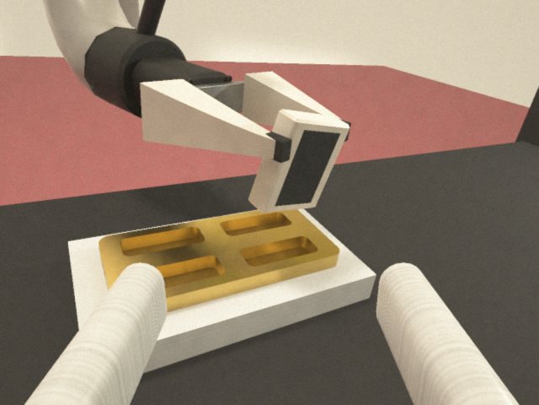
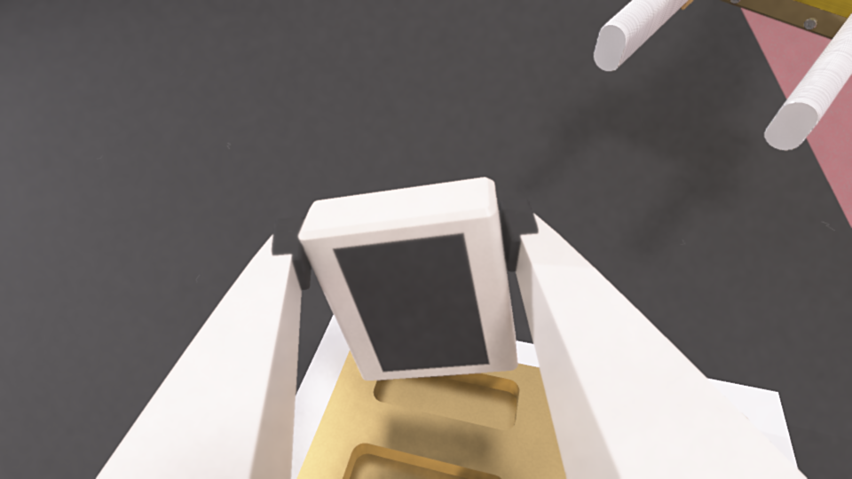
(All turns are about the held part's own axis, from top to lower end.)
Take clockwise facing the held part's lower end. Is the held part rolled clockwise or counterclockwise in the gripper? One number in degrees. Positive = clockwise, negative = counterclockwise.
-9.3
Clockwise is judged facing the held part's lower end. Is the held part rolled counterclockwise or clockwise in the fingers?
Counterclockwise
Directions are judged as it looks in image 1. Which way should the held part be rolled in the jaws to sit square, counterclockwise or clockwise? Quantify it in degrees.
Counterclockwise, 9.3°
